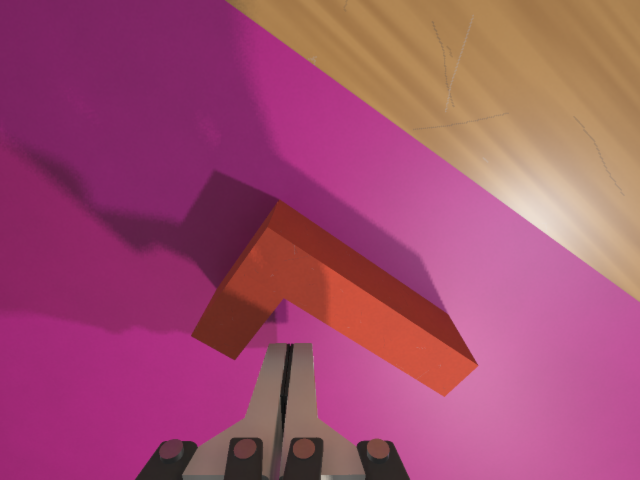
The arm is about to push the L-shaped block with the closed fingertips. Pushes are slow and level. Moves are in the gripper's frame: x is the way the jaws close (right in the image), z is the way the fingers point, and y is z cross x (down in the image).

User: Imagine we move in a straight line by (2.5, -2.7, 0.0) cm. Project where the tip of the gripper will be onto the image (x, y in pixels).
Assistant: (376, 296)

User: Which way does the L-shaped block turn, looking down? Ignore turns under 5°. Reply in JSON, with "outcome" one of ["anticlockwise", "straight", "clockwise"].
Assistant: {"outcome": "anticlockwise"}

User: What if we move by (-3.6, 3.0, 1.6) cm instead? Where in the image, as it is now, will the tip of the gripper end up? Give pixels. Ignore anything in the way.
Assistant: (203, 405)

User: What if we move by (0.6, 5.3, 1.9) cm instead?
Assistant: (314, 441)
